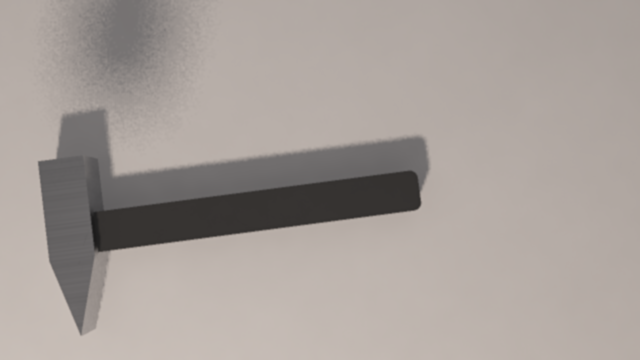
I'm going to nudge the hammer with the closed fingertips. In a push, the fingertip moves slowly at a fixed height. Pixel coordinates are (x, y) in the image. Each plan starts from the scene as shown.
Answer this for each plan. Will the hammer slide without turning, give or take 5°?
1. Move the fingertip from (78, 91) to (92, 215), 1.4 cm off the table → Yes.
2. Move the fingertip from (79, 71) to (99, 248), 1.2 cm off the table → Yes.
